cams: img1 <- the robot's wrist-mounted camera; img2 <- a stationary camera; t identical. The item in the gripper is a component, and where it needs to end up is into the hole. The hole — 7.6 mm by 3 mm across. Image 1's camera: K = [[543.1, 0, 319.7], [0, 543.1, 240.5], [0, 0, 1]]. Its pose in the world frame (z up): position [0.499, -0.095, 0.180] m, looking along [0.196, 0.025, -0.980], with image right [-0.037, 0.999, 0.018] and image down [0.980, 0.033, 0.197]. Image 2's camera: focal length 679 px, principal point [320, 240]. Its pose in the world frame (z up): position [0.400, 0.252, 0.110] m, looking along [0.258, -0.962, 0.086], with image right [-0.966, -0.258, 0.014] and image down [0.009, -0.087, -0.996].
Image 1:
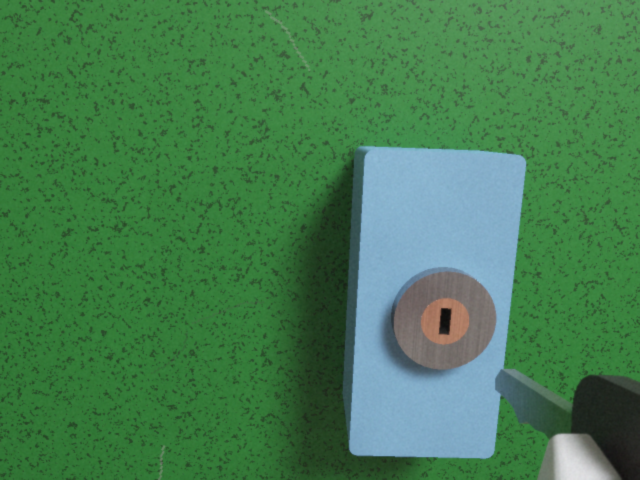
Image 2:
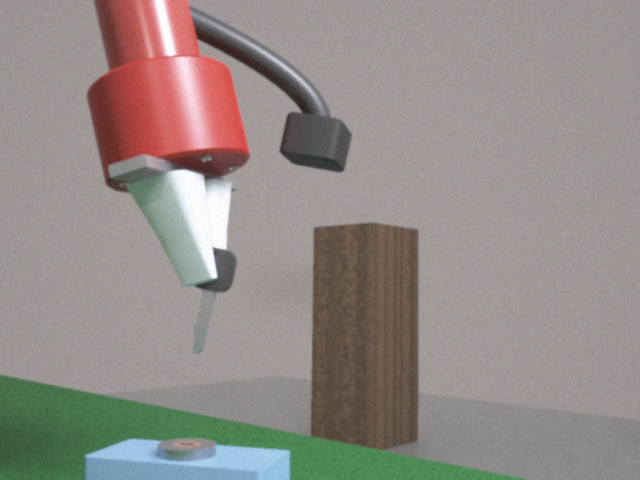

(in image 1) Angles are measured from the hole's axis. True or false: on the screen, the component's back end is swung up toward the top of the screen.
True
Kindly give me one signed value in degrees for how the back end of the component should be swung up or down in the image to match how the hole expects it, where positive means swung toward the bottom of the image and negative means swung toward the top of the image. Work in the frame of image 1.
+12°
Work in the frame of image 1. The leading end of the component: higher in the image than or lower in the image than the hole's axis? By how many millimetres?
Higher, 2.9 mm
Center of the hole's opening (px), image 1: [445, 321]
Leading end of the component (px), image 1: [501, 384]
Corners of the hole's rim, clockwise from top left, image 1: [440, 307], [451, 308], [449, 334], [438, 334]
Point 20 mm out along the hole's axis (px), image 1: [465, 350]
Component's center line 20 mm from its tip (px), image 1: [547, 416]
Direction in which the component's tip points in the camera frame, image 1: [-0.02, 0.01, 1.00]
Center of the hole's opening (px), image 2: [186, 444]
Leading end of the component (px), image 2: [195, 353]
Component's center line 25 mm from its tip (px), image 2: [206, 303]
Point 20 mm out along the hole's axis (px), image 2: [188, 402]
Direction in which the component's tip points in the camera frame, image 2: [-0.21, 0.98, -0.04]
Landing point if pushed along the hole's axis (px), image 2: [192, 444]
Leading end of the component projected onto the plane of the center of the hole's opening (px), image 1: [446, 311]
